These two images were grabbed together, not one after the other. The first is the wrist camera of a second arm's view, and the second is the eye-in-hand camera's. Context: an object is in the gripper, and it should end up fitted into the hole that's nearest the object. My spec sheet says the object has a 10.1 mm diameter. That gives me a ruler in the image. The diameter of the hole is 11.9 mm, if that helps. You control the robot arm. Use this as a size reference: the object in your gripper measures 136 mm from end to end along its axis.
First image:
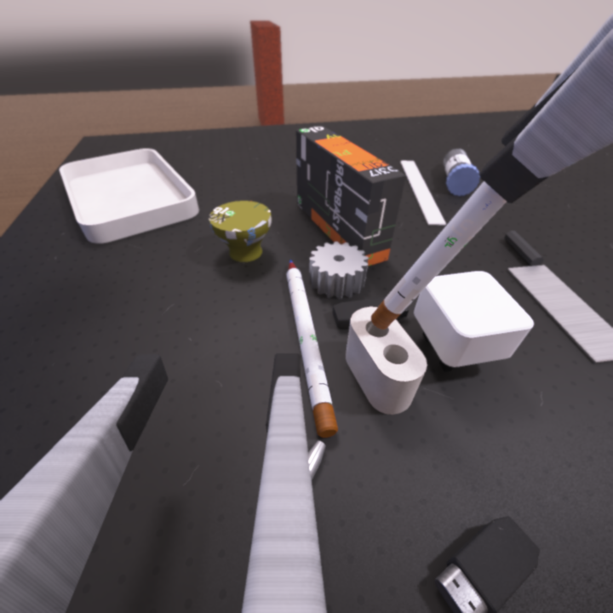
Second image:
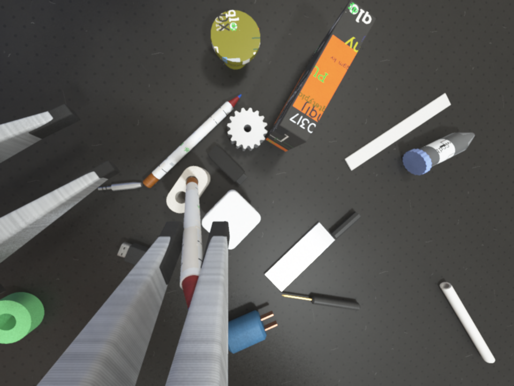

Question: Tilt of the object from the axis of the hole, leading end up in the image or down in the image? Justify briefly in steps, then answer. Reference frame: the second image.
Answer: Leading end at [192, 181]
50 mm back along its center line: [192, 206]
If it were straight, that would be at [179, 183]
The difference has a component of 23.9 px down in the image
At about 1.42 px/mm, that's 23.9 / 1.42 = 16.8 mm
Its tail end leans asin(16.8 / 50) = 20° that way, so its leading end points up in the image
Answer: Up

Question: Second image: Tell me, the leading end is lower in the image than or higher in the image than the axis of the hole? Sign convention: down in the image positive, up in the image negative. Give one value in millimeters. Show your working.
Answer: Leading end at [192, 181], hole at [191, 182]
Gap along the axis ≈ 3.7 mm
Pushed straight in, it lands at [192, 181]
Its miss has a component of 0.3 px up in the image
Scale that way ≈ 1.07 px/mm
Offset = 0.3 / 1.07 = 0.3 mm
Answer: -0.3

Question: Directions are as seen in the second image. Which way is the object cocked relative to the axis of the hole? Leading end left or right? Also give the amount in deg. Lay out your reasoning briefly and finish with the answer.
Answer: Leading end at [192, 181]
50 mm back along its center line: [192, 206]
If it were straight, that would be at [179, 183]
The difference has a component of 11.4 px right
At about 1.47 px/mm, that's 11.4 / 1.47 = 7.8 mm
Its tail end leans asin(7.8 / 50) = 9° that way, so its leading end points left
Answer: 9° left
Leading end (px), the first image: [378, 322]
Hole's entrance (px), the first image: [377, 328]
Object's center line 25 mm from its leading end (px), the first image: [407, 289]
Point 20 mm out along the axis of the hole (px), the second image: [187, 182]
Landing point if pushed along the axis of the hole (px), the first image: [377, 327]
